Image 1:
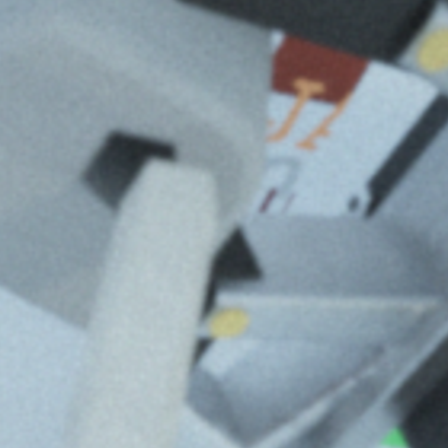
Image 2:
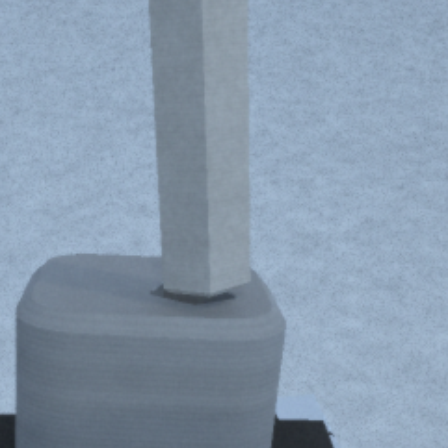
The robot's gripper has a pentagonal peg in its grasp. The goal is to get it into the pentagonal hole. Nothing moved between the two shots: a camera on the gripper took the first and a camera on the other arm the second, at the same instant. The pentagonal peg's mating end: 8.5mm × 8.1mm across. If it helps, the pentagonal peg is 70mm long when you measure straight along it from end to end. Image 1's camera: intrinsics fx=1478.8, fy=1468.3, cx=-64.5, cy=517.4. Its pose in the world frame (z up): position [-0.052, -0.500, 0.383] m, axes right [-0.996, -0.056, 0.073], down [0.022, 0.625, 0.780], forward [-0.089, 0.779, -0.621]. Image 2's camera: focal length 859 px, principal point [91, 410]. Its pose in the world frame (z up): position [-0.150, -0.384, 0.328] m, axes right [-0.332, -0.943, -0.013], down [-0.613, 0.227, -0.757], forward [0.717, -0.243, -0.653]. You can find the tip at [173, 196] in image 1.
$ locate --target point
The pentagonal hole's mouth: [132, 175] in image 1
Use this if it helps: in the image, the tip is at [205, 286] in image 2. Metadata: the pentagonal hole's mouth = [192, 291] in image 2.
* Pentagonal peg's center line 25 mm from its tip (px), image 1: [130, 386]
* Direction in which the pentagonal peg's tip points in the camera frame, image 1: [0.23, -0.73, 0.64]
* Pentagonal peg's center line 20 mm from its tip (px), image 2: [198, 71]
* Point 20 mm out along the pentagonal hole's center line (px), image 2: [208, 87]
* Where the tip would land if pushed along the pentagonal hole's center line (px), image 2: [204, 302]
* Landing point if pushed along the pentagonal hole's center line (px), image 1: [174, 187]
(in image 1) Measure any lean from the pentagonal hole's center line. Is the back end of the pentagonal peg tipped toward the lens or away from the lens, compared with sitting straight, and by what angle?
Away from the lens, 6°
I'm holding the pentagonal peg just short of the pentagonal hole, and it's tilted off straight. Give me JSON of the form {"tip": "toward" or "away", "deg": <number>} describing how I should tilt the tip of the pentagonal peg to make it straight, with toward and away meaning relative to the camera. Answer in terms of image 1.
{"tip": "away", "deg": 6}
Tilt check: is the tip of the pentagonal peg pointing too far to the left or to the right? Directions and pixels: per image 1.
right
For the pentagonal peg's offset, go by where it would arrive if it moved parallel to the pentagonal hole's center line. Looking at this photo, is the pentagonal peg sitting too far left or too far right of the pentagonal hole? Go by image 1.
It's sitting too far right.
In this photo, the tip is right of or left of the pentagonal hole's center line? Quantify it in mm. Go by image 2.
Right, 1.3 mm
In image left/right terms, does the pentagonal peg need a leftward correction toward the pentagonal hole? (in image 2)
Yes
